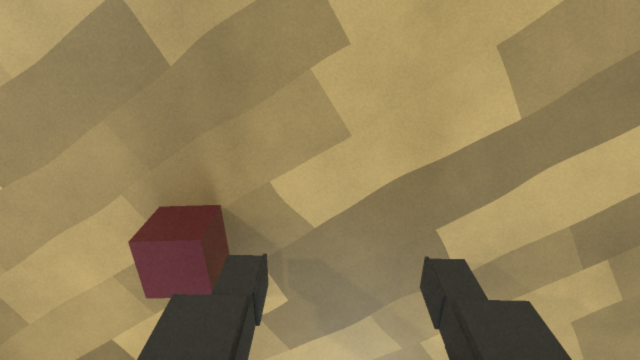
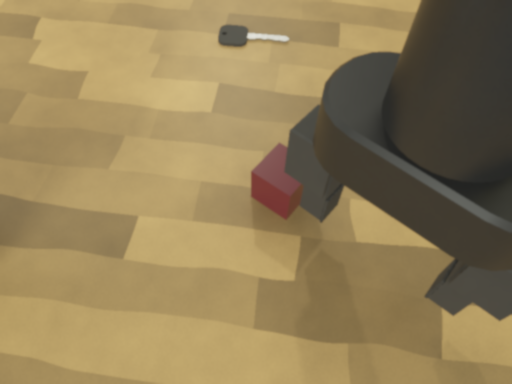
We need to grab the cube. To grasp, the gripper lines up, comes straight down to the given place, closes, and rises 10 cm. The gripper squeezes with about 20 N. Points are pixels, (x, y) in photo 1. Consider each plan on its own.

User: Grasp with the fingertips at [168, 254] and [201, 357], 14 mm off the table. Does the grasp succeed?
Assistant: No.

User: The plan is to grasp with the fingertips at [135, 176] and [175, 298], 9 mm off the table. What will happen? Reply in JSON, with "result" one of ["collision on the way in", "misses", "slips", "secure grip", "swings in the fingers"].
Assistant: {"result": "secure grip"}

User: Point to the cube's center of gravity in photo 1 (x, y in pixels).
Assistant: [184, 249]

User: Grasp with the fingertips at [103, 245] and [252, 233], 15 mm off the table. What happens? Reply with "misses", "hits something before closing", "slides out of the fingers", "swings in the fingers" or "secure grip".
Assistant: secure grip

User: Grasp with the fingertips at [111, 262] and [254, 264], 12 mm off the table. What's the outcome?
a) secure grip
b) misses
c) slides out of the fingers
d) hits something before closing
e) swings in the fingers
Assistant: a

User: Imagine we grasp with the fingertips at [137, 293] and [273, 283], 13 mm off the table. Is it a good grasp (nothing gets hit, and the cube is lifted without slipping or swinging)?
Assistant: No

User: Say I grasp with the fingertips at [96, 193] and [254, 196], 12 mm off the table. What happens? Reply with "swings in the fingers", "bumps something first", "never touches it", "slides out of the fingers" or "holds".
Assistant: never touches it
